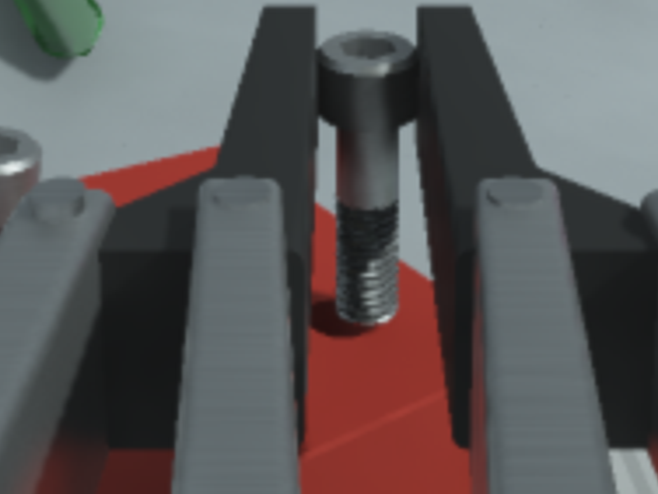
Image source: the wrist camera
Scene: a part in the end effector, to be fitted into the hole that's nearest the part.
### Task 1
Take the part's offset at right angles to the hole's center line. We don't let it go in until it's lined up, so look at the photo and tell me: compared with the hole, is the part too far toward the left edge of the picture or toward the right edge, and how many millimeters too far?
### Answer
Toward the right edge, 3 mm
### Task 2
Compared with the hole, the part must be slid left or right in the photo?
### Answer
Left
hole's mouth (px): (337, 318)
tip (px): (366, 308)
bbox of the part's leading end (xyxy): [335, 290, 397, 326]
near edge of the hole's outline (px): (334, 337)
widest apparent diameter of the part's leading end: 61 px
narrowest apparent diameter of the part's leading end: 36 px
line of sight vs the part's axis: 56 degrees
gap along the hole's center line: 2 mm
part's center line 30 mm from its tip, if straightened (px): (400, 81)
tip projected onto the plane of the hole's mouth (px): (364, 320)
